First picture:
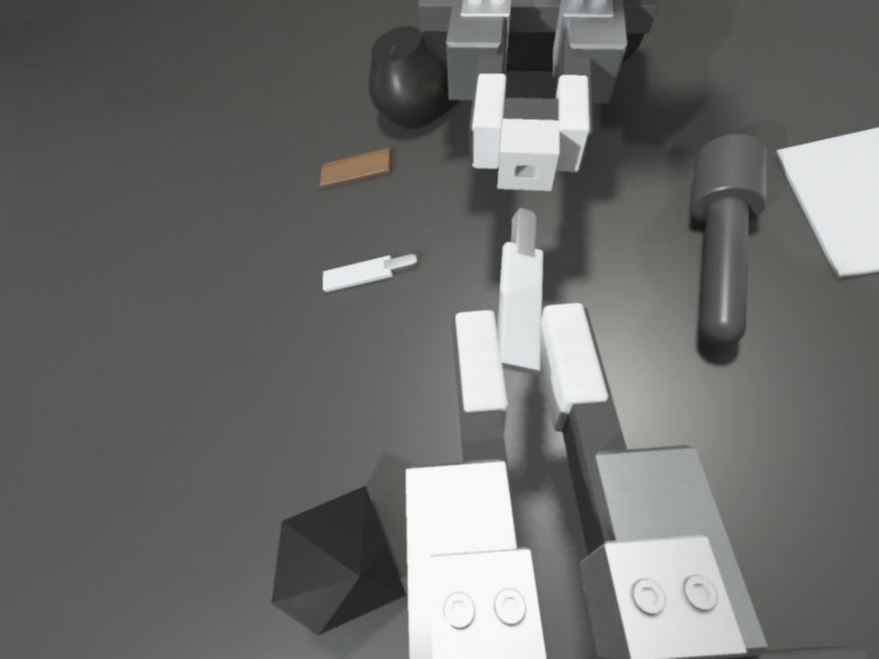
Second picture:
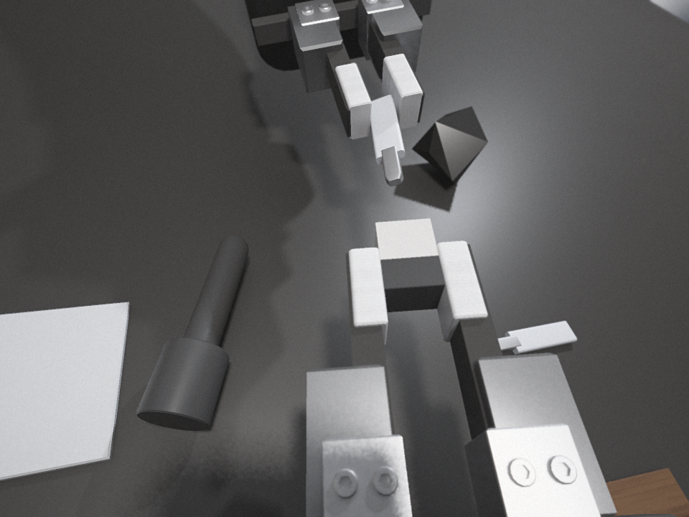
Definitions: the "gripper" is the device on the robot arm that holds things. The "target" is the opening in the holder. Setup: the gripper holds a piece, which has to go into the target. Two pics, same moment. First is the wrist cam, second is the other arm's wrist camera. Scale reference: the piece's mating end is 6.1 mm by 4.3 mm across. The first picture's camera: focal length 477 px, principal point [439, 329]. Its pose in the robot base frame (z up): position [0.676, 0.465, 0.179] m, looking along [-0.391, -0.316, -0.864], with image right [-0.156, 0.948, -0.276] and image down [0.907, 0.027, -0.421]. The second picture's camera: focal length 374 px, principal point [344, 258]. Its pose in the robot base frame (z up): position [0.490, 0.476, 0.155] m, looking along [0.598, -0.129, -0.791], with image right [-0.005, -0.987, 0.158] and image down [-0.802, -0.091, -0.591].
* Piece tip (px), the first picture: [524, 212]
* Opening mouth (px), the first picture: [526, 172]
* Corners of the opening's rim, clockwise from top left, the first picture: [515, 165], [539, 166], [536, 178], [514, 177]
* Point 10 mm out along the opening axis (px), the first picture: [525, 197]
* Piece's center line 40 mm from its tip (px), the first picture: [518, 339]
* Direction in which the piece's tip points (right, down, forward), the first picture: [0.12, -0.89, 0.44]
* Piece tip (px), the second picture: [395, 182]
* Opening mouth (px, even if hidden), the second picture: [401, 235]
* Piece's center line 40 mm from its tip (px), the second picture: [382, 113]
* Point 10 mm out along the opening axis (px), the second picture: [397, 212]
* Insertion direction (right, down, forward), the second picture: [0.05, 0.83, -0.56]
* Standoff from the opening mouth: 19.9 mm
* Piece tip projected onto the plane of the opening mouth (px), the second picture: [402, 226]
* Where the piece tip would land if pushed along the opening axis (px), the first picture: [527, 161]
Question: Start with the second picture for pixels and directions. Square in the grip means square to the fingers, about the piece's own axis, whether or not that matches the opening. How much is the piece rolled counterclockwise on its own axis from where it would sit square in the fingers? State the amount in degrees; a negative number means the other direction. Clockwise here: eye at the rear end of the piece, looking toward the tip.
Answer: -17
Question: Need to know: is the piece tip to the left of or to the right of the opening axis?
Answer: Right
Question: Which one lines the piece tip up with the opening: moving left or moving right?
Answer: Left
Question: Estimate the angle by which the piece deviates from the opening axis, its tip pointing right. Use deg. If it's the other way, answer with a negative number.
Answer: 0
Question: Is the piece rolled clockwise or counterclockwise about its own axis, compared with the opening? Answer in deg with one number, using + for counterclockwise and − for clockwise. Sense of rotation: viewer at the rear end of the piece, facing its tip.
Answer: -18
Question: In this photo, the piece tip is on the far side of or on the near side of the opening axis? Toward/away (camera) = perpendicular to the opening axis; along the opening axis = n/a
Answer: Near side
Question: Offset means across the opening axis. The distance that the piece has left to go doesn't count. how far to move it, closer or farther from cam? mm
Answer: farther, 4.4 mm
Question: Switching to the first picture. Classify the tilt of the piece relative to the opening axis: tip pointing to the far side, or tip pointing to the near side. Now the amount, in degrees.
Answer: 0°
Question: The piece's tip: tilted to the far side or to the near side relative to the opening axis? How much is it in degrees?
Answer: 0°
